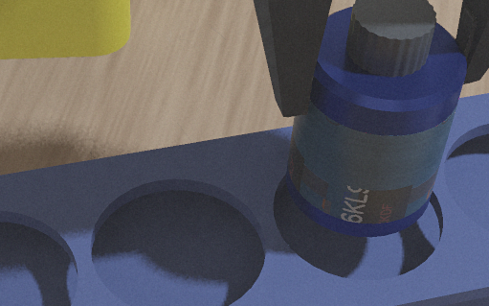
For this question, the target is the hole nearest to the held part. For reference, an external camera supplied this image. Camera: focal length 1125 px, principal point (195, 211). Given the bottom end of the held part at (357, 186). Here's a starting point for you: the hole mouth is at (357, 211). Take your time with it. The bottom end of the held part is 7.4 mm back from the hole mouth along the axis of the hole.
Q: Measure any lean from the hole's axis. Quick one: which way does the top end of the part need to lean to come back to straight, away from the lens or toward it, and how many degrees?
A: Toward the lens, 2°
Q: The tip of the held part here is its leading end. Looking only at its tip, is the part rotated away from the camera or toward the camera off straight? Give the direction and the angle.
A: Toward the camera, 2°
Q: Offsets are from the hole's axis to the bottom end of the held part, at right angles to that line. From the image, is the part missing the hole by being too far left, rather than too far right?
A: Yes
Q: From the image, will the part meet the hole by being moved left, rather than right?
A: No
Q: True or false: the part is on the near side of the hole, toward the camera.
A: False
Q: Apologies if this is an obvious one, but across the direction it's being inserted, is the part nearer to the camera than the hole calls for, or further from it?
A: further
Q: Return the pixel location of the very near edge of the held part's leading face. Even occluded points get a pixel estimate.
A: (346, 234)
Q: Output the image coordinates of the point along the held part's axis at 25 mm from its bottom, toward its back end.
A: (370, 124)
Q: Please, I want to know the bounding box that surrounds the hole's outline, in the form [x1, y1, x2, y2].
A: [273, 149, 443, 279]
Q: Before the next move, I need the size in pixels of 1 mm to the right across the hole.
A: 3.4
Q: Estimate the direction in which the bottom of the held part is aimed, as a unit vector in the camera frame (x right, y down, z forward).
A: [-0.04, 0.67, 0.74]
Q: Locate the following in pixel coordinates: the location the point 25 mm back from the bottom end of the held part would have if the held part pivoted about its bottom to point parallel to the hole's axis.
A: (370, 126)
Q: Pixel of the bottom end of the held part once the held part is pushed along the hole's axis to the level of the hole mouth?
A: (353, 203)
